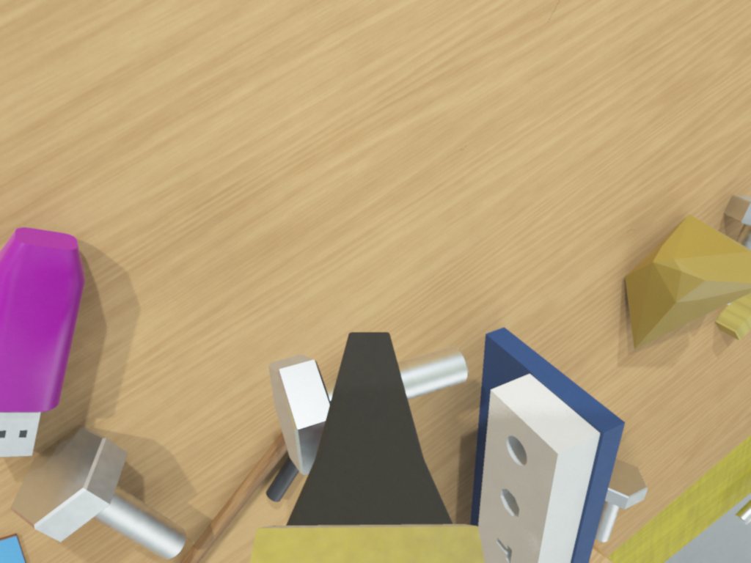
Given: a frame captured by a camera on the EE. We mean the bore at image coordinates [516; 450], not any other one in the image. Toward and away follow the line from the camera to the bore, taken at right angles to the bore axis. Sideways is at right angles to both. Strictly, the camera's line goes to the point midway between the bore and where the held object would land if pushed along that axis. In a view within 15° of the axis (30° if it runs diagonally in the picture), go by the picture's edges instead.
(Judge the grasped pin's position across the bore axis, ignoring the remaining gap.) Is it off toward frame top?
Yes

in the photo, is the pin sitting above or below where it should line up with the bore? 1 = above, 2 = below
1

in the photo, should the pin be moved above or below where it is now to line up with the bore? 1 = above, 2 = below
2

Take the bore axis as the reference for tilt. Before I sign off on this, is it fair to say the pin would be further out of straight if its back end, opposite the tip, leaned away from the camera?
Yes

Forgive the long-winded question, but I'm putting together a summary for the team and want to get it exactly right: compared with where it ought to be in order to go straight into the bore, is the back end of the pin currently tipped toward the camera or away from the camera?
Away

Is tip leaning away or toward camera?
toward

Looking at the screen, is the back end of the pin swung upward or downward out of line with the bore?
upward

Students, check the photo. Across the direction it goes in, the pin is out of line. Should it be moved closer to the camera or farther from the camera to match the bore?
Farther

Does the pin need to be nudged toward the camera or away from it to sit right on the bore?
Away from it

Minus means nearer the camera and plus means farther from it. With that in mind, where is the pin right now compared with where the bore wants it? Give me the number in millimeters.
-33 mm
